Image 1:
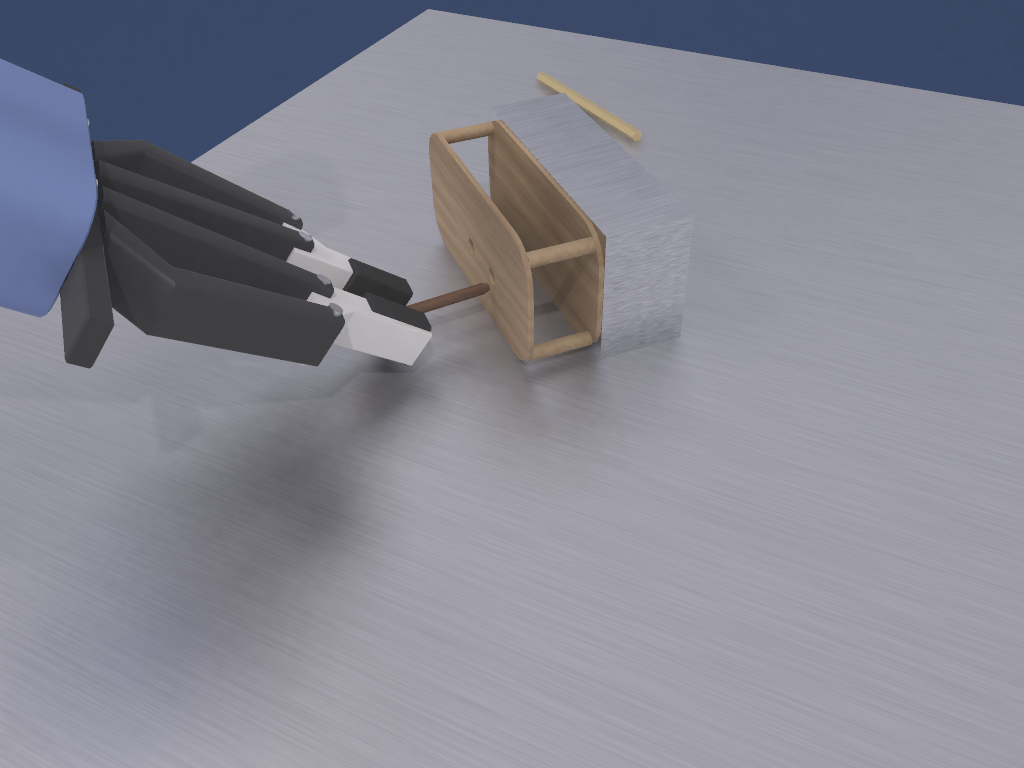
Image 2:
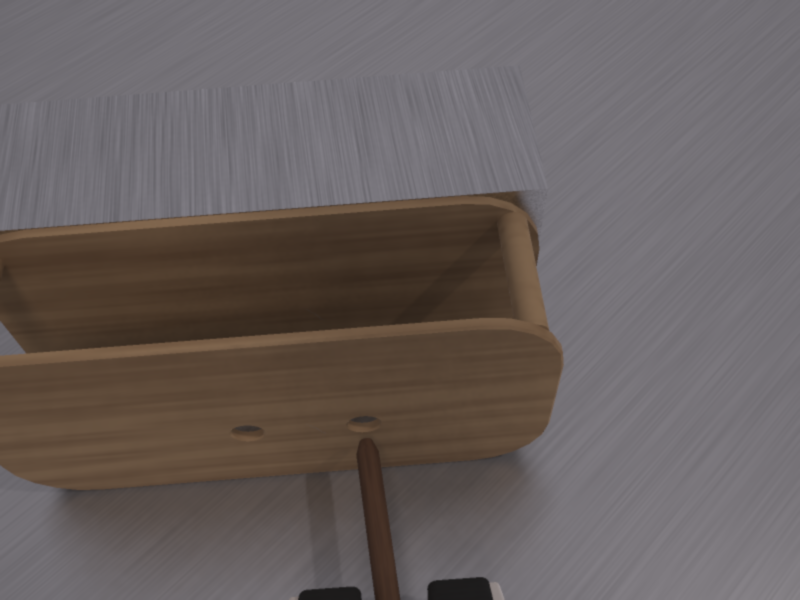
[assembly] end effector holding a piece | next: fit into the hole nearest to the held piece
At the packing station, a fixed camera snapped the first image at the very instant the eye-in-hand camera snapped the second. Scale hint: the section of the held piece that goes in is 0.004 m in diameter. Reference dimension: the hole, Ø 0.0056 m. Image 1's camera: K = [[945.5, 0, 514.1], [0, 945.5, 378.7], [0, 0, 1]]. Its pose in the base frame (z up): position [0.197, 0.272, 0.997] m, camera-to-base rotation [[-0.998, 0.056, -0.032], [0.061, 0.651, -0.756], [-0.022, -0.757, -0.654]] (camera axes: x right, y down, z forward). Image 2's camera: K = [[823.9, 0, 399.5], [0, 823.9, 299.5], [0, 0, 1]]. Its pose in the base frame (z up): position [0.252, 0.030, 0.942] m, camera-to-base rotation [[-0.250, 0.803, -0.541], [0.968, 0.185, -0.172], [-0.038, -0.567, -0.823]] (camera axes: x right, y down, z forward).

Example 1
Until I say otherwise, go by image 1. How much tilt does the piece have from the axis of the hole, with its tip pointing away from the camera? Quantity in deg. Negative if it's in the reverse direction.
3.5

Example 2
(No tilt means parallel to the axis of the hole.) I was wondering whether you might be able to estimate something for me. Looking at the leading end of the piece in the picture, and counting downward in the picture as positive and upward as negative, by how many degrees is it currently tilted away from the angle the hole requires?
-3.0°

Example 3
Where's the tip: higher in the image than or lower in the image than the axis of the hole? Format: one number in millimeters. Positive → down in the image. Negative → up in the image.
3.1

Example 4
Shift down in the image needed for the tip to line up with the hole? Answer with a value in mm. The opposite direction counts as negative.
-3.1

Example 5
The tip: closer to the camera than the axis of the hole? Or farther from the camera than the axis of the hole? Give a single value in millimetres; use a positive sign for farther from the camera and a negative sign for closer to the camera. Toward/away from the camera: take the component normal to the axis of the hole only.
2.3

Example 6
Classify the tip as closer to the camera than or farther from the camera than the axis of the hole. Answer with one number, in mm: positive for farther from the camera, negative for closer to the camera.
2.3
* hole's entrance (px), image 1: (491, 276)
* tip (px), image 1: (488, 286)
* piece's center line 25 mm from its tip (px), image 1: (421, 307)
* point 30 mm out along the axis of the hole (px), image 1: (407, 297)
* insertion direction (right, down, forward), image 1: [0.93, -0.26, 0.27]
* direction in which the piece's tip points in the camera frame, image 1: [0.89, -0.31, 0.32]
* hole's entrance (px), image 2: (364, 424)
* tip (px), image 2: (365, 440)
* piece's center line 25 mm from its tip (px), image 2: (385, 582)
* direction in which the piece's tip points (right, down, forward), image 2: [-0.15, -0.82, 0.56]
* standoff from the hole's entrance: 1.3 mm
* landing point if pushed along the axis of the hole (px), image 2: (365, 433)
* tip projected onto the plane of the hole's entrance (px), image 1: (492, 285)
